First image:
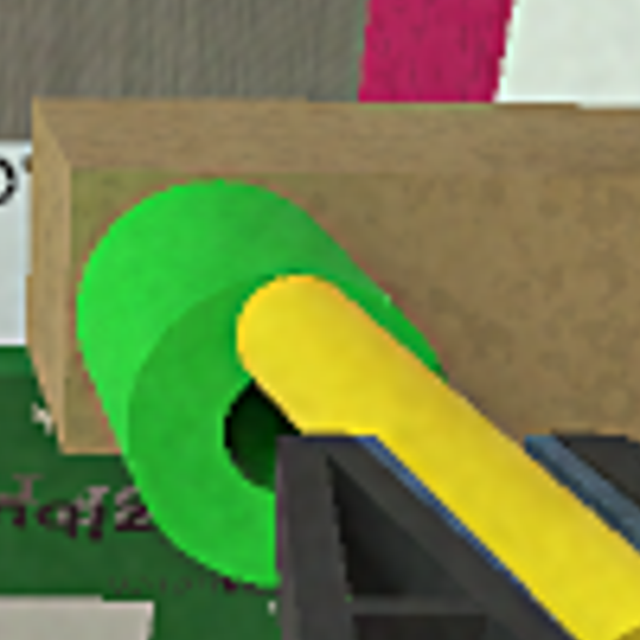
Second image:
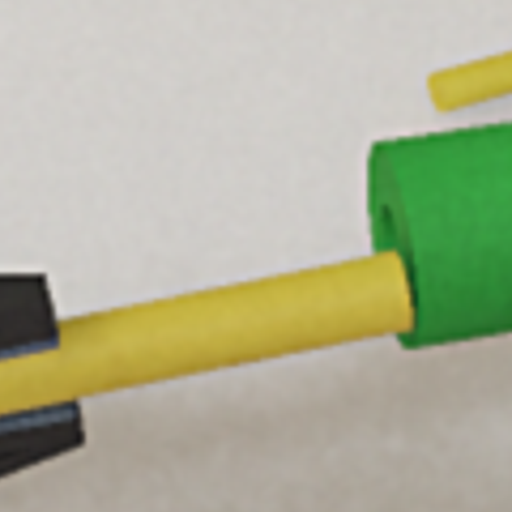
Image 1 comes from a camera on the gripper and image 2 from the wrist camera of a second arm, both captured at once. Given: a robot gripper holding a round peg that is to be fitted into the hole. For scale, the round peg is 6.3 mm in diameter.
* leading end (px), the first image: (297, 334)
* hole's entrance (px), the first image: (289, 431)
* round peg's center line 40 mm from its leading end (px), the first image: (550, 585)
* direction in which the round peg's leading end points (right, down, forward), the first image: [0.00, -0.18, 0.98]
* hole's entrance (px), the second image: (390, 245)
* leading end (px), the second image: (402, 290)
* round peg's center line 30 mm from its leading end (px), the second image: (21, 368)
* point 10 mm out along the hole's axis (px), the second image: (267, 265)
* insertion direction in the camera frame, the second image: [0.98, -0.16, 0.10]
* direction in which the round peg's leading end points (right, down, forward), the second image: [0.98, -0.20, 0.03]
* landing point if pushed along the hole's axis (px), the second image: (407, 289)
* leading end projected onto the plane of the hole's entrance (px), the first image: (295, 333)

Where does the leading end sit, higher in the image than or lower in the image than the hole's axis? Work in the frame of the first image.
higher

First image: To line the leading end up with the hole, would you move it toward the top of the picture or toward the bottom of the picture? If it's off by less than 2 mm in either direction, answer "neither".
down

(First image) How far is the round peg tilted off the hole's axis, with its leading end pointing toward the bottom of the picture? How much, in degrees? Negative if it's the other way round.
-1

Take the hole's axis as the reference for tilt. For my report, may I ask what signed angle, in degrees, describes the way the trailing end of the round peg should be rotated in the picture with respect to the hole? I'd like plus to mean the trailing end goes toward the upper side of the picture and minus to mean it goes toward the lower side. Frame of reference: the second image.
+3°
